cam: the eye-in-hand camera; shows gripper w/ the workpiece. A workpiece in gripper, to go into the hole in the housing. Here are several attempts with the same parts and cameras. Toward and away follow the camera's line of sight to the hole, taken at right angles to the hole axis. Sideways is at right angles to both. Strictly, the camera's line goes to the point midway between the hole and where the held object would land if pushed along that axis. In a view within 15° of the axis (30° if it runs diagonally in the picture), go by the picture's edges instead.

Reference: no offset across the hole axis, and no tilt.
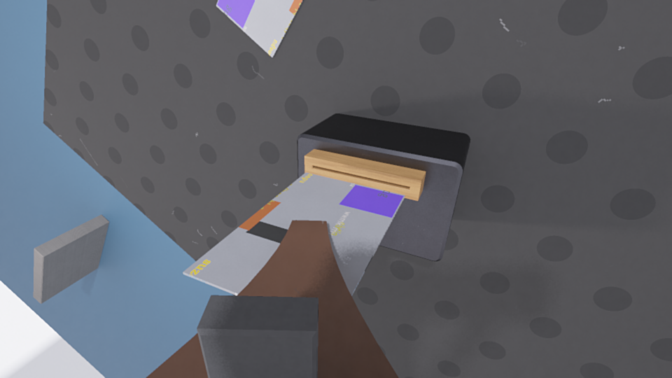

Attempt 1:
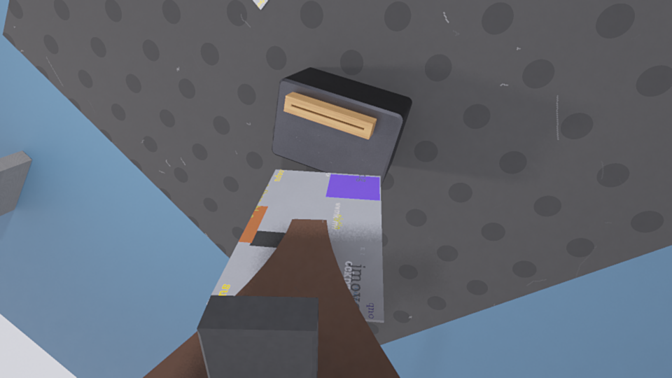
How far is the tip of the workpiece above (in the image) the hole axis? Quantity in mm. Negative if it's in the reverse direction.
-7.1
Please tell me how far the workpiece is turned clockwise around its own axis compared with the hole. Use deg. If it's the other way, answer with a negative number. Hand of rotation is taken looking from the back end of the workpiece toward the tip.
-11
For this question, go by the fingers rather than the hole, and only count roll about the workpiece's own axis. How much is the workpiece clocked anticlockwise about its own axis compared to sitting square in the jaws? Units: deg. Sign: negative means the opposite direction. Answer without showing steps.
1
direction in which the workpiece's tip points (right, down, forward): [0.10, -0.53, 0.84]
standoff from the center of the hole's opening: 68.6 mm

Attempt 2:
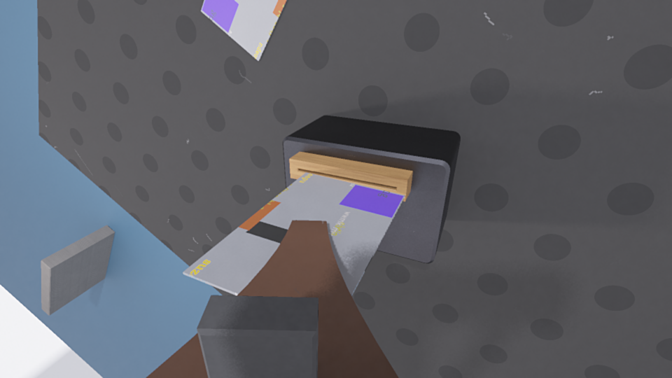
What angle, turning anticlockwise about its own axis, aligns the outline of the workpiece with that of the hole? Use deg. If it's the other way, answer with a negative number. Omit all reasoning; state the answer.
2
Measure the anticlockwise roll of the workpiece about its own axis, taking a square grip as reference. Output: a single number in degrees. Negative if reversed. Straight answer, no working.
0
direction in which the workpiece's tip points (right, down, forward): [0.40, -0.42, 0.81]
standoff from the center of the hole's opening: 1.2 mm

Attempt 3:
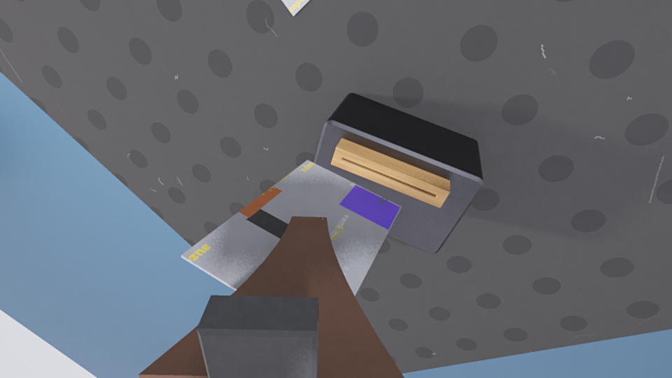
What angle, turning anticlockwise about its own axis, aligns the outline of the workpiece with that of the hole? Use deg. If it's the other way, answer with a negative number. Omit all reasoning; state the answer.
-1
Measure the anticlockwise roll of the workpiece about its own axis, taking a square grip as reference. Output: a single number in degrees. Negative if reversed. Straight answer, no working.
-15
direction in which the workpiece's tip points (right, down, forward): [0.40, -0.42, 0.81]
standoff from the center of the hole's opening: 16.1 mm

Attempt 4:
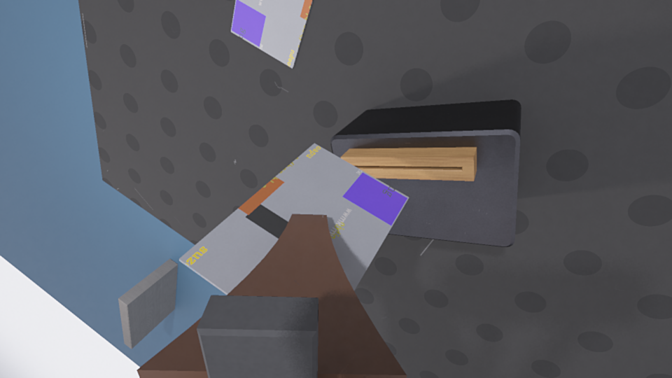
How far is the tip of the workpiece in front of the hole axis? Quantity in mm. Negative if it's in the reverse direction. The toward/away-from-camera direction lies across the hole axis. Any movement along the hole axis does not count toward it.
-10.8
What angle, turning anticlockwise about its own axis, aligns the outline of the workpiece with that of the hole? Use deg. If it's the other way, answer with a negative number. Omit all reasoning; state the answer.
31
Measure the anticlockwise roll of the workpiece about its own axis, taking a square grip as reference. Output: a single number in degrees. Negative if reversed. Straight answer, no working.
-19
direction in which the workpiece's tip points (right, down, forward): [0.48, -0.54, 0.69]
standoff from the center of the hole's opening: 7.2 mm

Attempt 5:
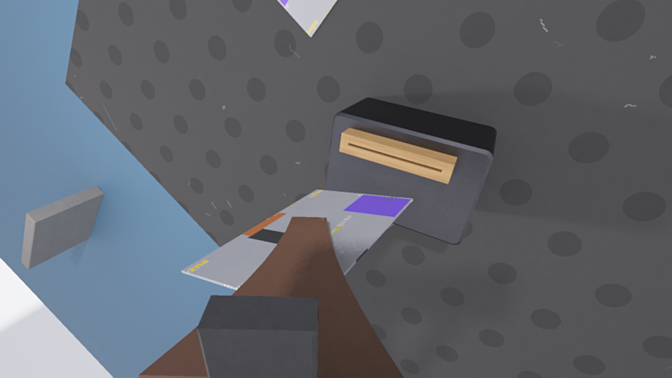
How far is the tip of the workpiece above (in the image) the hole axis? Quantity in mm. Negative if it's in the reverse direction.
-10.9
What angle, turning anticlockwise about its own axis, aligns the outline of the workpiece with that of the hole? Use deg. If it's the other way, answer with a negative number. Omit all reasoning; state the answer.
-16
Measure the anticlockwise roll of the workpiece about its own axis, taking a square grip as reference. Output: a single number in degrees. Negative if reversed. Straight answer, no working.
12
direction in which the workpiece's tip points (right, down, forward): [0.50, -0.33, 0.80]
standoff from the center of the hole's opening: 29.4 mm

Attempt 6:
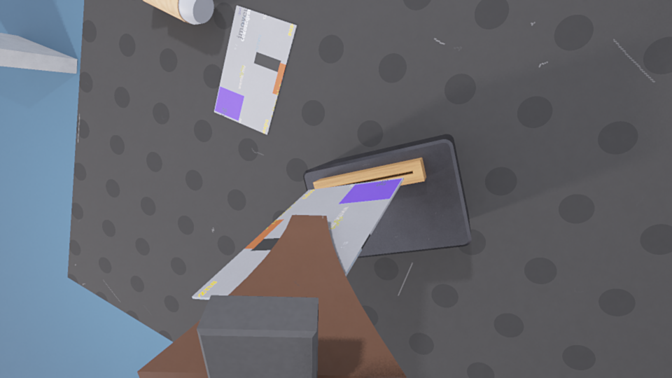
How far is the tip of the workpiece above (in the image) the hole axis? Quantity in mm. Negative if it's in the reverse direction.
2.8
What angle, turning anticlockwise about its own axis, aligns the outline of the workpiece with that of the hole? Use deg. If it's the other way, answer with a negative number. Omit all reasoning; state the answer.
1
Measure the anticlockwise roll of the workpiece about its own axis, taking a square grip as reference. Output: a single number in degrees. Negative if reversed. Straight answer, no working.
21
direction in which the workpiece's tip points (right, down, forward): [0.40, -0.42, 0.81]
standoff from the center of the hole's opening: 23.3 mm

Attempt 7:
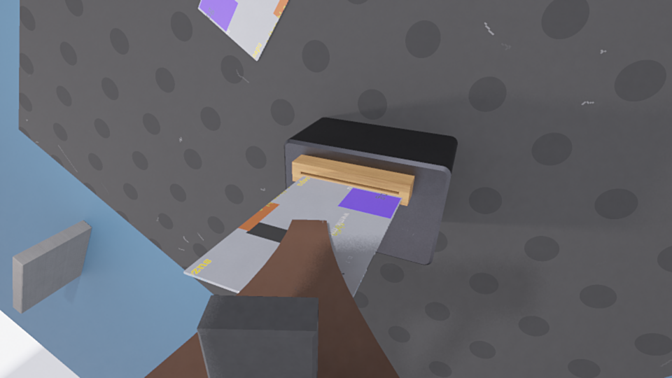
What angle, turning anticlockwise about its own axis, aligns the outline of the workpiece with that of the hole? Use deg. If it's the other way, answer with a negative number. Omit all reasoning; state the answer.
0
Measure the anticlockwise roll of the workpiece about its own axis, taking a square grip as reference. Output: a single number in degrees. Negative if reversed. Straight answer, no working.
0
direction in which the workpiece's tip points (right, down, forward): [0.37, -0.40, 0.84]
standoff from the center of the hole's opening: 3.2 mm
